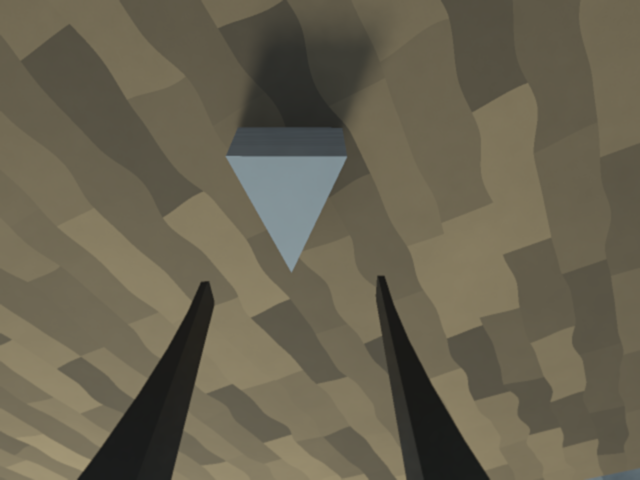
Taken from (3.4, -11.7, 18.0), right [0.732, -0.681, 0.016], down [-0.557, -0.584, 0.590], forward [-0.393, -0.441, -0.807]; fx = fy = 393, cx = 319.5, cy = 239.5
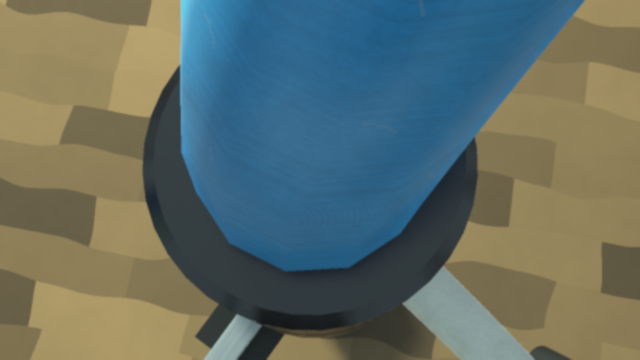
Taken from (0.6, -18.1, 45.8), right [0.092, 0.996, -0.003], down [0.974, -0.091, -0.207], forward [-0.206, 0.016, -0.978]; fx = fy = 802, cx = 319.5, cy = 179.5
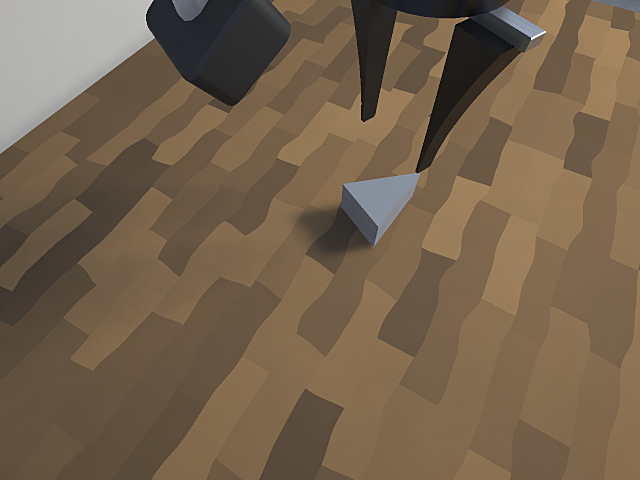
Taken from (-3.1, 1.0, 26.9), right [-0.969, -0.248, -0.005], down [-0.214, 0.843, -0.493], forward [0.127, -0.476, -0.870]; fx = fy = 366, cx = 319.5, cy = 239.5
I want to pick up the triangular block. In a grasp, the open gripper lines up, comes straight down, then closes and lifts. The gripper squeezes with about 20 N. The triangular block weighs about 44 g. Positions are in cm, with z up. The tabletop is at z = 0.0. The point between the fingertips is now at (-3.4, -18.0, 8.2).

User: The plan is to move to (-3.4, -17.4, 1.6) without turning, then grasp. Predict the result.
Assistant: It's held firmly, and lifts cleanly.

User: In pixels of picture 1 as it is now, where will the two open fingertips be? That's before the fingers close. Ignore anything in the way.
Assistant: (230, 187) and (350, 182)

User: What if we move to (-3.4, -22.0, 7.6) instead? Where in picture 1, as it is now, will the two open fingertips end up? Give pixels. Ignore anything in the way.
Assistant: (295, 333) and (436, 329)

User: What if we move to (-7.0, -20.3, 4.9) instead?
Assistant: (217, 306) and (337, 302)
